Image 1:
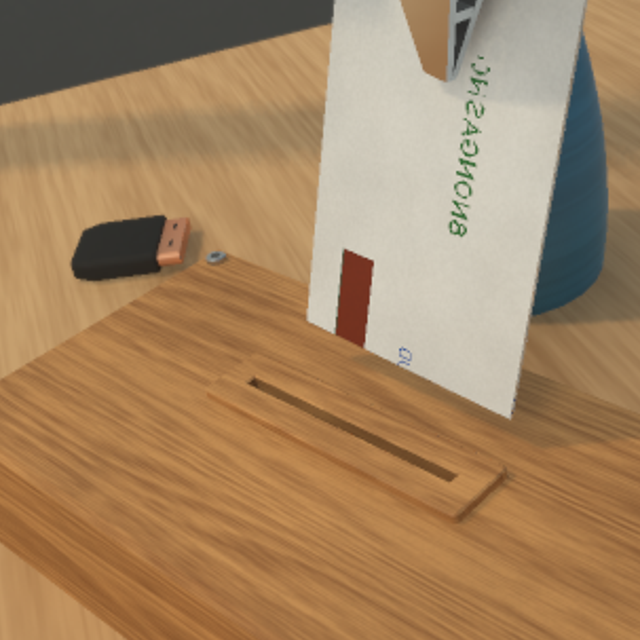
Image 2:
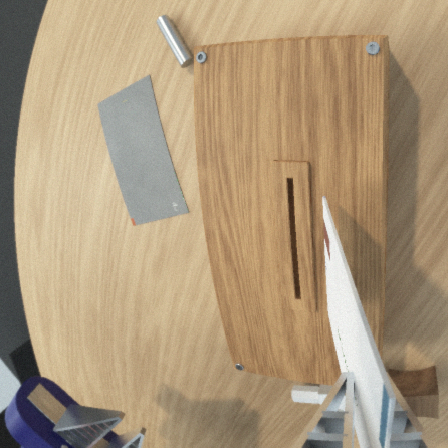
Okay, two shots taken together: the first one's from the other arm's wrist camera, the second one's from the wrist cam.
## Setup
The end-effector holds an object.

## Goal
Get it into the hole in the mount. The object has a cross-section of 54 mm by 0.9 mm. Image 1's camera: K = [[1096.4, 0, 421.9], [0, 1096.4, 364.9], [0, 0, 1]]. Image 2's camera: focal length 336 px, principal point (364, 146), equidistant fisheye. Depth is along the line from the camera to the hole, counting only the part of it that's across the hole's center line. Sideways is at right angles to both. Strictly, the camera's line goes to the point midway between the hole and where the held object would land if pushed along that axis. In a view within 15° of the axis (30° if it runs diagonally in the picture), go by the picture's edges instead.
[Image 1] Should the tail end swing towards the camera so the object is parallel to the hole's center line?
Yes
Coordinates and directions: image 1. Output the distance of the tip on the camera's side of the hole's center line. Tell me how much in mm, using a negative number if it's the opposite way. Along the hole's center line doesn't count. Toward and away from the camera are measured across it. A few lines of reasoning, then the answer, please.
Image 1: tip at (402, 366), hole at (344, 424)
Image 2: tip at (326, 260), hole at (293, 244)
Let g be the gap along the axis, d the offset away from image 1's camera, and s the offset to the right in image 1
s ≈ 13.3 mm
In image 1 it looks 8.8 mm out along the axis: 0.79 g + 0.62 d - 0.02 s = 8.8
In image 2 it looks -1.9 mm out along the axis: 0.5 g - 0.86 d + 0.1 s = -1.9
Solving: g = 5.9 mm, d = 7.2 mm
=> -7.2
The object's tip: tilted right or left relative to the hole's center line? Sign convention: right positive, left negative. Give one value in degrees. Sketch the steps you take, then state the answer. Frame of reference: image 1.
Tip at (402, 366)
50 mm back along its center line: (435, 116)
If it were straight, that would be at (365, 134)
The difference has a component of 74.3 px right
At about 5.67 px/mm, that's 74.3 / 5.67 = 13.1 mm
Its tail end leans asin(13.1 / 50) = 15° that way, so its tip points left
=> -15
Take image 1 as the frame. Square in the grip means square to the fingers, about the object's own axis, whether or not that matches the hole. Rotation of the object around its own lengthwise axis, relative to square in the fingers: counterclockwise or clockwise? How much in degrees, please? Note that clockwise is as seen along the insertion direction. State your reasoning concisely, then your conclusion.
Across its tip, its midline runs from (312, 323) to (505, 416)
Square in the fingers, that would run from (312, 323) to (505, 416)
So it's rolled about 0°
=> 0 degrees
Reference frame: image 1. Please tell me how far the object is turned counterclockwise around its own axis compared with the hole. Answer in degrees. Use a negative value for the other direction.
0
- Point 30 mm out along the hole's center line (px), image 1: (318, 295)
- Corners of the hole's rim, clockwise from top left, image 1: (246, 382), (255, 376), (458, 473), (449, 480)
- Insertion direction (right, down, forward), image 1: [0.12, 0.80, 0.59]
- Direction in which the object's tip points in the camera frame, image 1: [-0.12, 0.90, 0.42]
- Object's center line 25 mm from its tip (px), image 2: (335, 298)
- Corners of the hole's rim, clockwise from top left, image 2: (286, 178), (292, 178), (301, 300), (295, 299)
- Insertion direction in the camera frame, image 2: [0.09, -0.14, 0.99]
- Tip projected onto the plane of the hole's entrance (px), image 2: (329, 253)
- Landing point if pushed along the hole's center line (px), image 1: (406, 390)
